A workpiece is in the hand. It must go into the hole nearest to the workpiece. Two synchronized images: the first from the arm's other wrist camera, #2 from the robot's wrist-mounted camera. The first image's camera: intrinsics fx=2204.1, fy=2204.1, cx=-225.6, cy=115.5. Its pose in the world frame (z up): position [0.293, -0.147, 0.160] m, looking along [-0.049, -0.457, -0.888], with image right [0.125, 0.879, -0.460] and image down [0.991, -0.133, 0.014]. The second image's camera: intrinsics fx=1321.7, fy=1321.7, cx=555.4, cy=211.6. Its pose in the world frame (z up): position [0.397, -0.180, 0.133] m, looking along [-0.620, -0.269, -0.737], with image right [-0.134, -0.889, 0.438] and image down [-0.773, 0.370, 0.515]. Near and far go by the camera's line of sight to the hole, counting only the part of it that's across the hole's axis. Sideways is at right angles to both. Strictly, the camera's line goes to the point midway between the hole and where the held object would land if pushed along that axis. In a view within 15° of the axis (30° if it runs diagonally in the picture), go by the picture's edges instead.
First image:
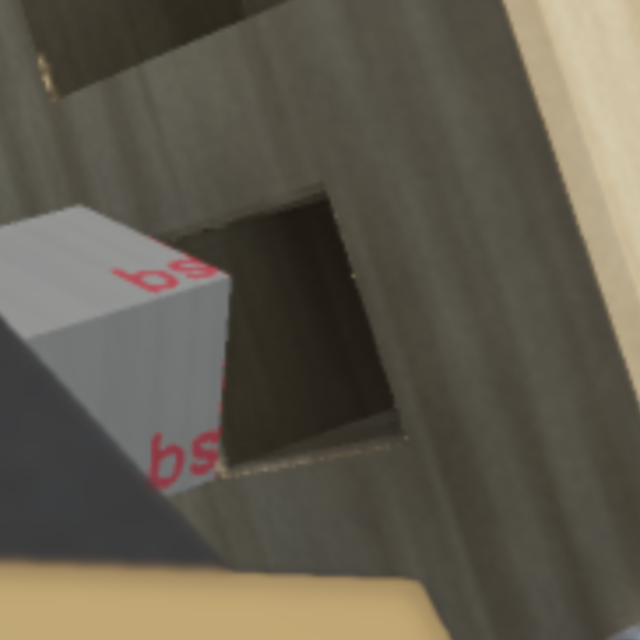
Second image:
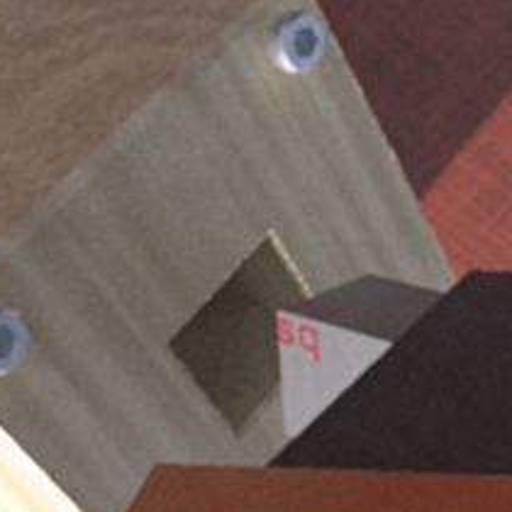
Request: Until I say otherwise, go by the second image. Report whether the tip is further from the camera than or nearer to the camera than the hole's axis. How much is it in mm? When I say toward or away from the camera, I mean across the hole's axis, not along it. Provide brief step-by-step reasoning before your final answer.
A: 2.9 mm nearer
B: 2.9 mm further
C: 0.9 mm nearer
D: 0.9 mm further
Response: The second image: tip at (324, 350), hole at (255, 336)
The first image: tip at (153, 336), hole at (269, 335)
Let g be the gap along the axis, d the offset away from the second image's camera, and s the offset downward in the second image
s ≈ -1.4 mm
In the second image it looks 7.1 mm out along the axis: 0.7 g + 0.71 d = 7.1
In the first image it looks -2.1 mm across the axis (down is positive): -0.92 d - 0.38 s = -2.1
Solving: g = 7.2 mm, d = 2.9 mm
Answer: B

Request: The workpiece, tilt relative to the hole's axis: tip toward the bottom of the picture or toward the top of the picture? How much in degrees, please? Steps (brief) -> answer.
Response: Tip at (324, 350)
10 mm back along its center line: (396, 372)
If it were straight, that would be at (393, 378)
The difference has a component of 6.7 px toward the top of the picture
At about 10.12 px/mm, that's 6.7 / 10.12 = 0.7 mm
Its back end leans asin(0.7 / 10) = 4° that way, so its tip points toward the bottom of the picture
Answer: down, 4°

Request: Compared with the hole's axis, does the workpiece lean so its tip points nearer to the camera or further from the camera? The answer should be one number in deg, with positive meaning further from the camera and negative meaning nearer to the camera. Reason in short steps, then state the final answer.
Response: If it were straight, the workpiece would be seen about 47° from end-on
It's seen about 49° from end-on
Its back end leans 49 - 47 = 2° further from the camera, so its tip points nearer to the camera
Answer: -2

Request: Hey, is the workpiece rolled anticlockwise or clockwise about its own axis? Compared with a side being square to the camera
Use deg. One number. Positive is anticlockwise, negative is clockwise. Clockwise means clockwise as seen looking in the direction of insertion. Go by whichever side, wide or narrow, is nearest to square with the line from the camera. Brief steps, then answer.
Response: Across its tip, its midline runs from (321, 295) to (327, 404)
Square to the camera, that would run from (342, 294) to (305, 407)
So it's rolled about 30° anticlockwise
Answer: 30

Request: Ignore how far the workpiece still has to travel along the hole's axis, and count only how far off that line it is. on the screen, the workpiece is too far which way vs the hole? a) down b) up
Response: b

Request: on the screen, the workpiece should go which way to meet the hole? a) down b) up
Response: a

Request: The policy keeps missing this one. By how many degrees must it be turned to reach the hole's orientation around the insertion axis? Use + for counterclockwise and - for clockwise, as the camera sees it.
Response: 31°

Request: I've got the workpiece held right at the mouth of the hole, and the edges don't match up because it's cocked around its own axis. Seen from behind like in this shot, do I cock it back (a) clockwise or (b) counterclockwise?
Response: b

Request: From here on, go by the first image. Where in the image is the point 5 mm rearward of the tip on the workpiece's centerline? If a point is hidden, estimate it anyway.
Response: (92, 356)

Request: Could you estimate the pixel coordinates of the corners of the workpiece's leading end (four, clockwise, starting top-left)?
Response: (92, 214), (230, 279), (216, 464), (83, 388)

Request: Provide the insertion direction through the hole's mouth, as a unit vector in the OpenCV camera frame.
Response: [0.80, -0.16, 0.57]

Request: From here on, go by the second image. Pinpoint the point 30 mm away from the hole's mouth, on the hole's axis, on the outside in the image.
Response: (468, 424)

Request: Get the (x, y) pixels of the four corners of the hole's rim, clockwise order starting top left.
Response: (270, 237), (329, 330), (239, 434), (170, 344)

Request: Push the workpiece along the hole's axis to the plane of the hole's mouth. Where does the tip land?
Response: (278, 331)

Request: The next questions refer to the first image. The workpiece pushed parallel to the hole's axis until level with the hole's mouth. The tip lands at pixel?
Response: (232, 312)

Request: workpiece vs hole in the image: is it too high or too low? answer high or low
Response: high

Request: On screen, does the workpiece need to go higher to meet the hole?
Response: No
